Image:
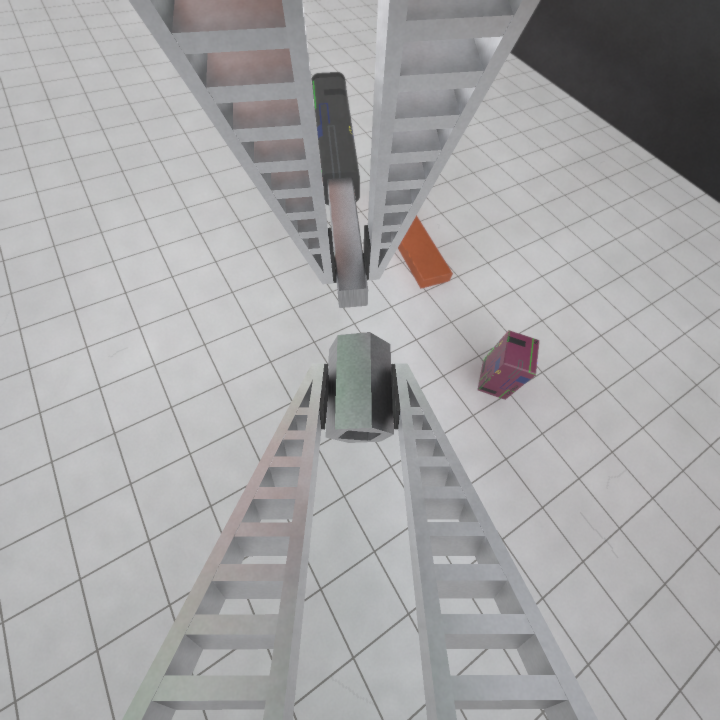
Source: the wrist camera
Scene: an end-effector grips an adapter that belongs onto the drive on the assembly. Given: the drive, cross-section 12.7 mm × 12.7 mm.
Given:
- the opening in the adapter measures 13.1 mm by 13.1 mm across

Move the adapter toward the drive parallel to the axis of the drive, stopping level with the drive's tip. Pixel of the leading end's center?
(354, 304)
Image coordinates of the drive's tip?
(353, 298)
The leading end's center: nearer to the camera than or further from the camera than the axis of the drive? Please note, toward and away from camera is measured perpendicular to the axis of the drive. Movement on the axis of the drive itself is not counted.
Further
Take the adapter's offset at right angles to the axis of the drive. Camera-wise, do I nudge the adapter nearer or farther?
nearer
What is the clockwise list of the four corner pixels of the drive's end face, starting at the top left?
(337, 291), (368, 288), (367, 305), (339, 308)
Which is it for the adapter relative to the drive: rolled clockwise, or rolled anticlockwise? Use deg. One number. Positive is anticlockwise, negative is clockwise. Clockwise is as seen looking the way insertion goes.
-19
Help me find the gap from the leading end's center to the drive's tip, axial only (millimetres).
21 mm
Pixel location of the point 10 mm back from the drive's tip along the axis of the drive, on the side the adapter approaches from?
(355, 318)
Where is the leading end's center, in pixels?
(359, 346)
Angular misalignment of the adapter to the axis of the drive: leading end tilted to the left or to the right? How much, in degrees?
Right, 6 degrees
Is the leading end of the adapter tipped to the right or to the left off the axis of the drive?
Right
